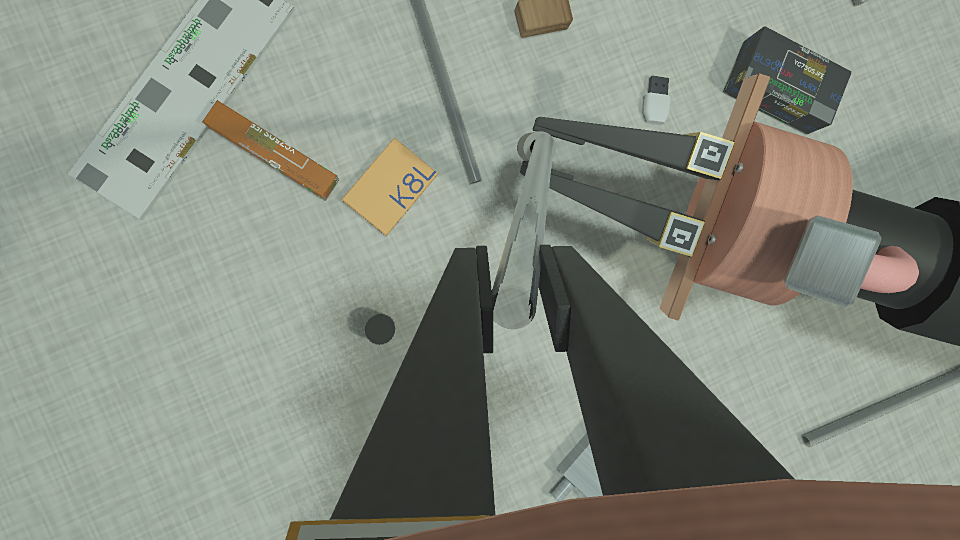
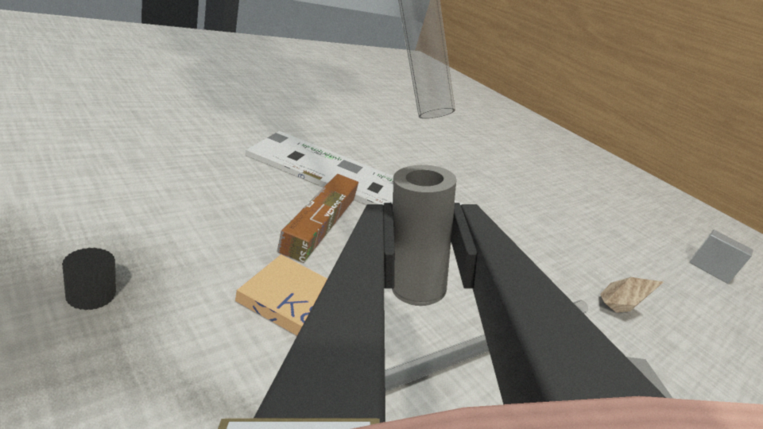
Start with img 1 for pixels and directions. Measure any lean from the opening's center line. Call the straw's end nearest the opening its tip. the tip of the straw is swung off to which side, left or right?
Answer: right

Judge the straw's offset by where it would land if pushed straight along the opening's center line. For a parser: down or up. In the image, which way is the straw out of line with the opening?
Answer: up

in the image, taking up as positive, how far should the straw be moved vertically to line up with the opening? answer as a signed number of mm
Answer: -2 mm

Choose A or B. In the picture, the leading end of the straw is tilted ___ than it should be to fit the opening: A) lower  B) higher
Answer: B

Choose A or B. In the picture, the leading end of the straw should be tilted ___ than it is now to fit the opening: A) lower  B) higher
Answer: A
